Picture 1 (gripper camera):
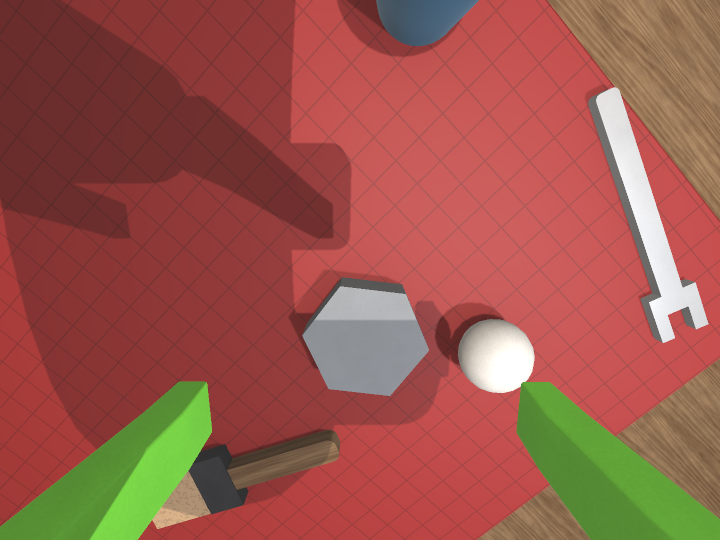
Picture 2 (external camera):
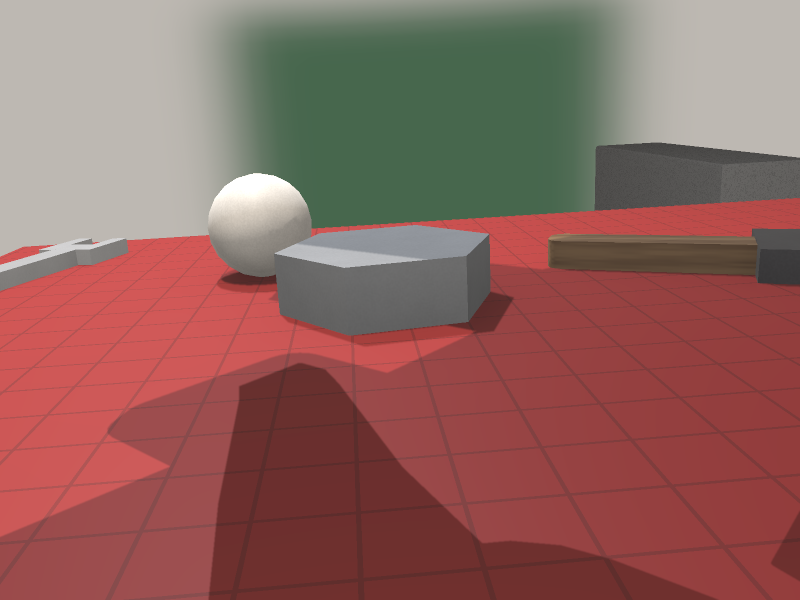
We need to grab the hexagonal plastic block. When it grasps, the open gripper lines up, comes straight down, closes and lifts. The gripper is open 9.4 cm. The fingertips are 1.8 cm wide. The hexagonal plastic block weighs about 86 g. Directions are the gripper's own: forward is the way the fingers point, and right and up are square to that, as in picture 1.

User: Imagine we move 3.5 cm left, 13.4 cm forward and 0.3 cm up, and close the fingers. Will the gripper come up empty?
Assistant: Yes.

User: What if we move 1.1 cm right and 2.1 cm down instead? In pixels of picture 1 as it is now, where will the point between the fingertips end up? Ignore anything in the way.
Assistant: (397, 468)

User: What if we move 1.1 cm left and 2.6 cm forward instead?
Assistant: (333, 367)

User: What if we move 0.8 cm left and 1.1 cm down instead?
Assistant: (337, 439)

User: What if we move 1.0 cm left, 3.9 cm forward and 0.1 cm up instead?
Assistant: (339, 349)
